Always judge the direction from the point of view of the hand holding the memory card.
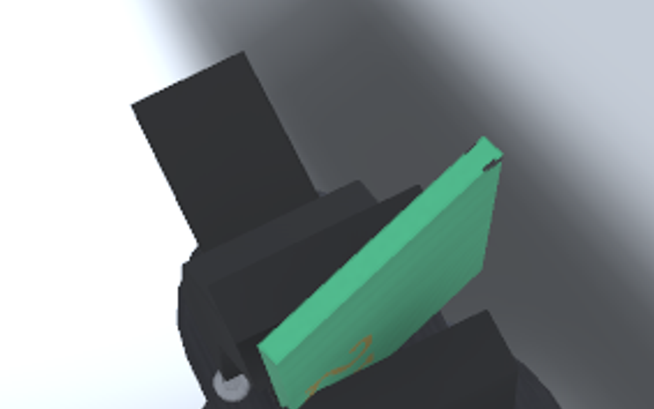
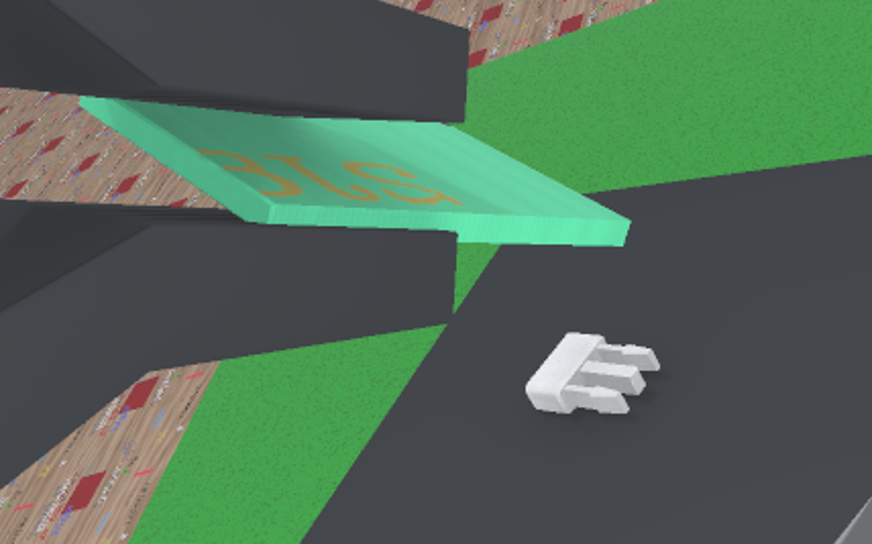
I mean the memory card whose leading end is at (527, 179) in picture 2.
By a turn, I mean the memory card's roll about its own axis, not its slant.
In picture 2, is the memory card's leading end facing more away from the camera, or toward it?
away

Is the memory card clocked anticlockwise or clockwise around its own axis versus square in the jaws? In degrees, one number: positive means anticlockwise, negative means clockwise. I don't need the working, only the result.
-18
